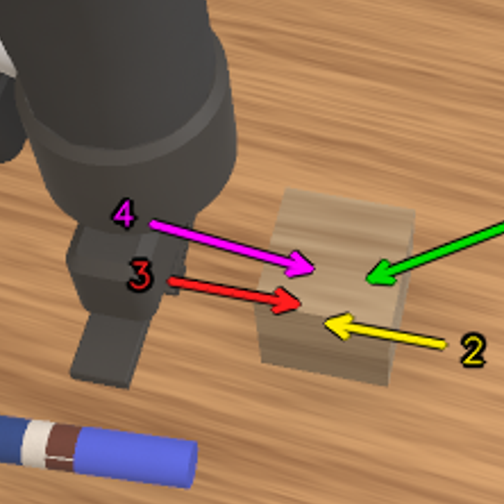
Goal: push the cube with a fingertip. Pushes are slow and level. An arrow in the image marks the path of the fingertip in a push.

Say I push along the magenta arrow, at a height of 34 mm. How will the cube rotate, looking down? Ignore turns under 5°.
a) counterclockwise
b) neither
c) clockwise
b
